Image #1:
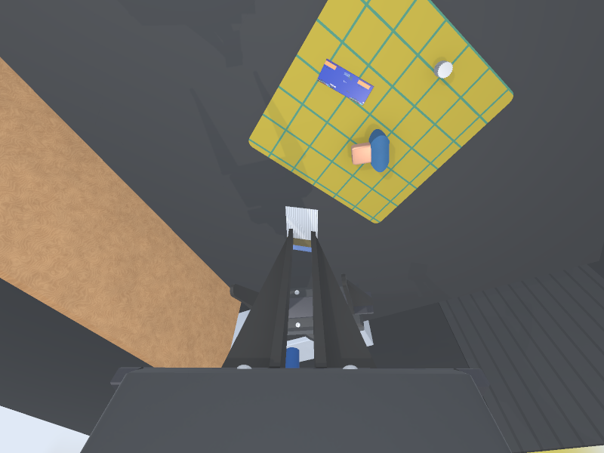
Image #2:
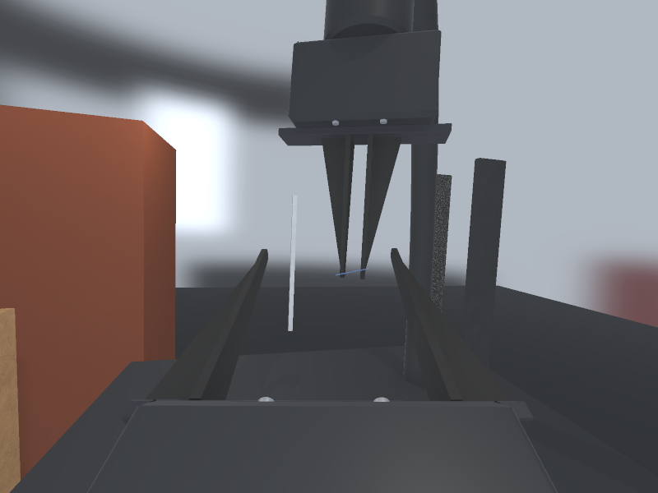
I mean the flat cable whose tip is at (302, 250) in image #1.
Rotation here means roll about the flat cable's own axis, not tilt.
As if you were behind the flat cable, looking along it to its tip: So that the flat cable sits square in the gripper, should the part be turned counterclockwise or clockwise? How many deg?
counterclockwise, 15°
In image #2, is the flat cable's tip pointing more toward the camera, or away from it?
toward
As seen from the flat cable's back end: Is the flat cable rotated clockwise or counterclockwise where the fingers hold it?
clockwise
